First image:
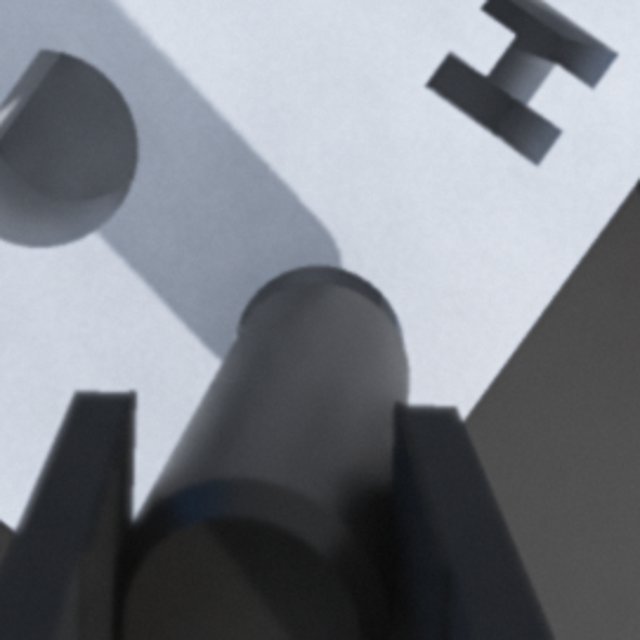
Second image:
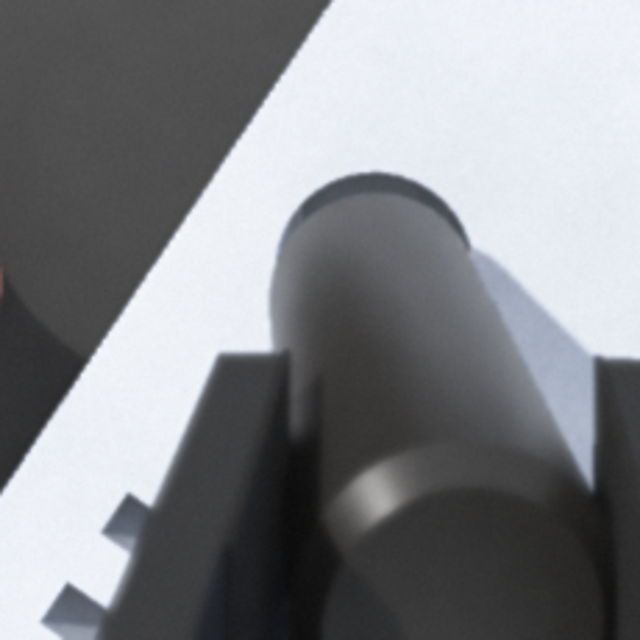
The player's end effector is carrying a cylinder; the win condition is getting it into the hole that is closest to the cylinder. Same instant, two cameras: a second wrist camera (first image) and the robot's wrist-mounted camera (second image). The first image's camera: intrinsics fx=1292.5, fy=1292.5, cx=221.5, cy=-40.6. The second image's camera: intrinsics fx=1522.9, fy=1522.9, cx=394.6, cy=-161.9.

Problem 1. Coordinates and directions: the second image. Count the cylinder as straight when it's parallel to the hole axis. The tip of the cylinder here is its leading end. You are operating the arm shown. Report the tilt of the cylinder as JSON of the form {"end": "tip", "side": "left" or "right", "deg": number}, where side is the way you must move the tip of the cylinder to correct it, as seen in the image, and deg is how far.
{"end": "tip", "side": "right", "deg": 8}
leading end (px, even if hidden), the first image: (321,367)
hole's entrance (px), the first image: (319,350)
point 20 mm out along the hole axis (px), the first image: (326,406)
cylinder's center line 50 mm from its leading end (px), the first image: (266,548)
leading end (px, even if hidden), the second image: (371,290)
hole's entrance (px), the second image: (374,271)
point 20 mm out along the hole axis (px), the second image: (364,333)
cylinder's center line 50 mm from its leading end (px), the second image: (434,516)
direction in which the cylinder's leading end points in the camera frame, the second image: [-0.10, -0.02, 0.99]
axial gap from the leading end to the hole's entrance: 7 mm
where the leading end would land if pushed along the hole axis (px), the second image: (374,271)
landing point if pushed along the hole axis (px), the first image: (319,350)
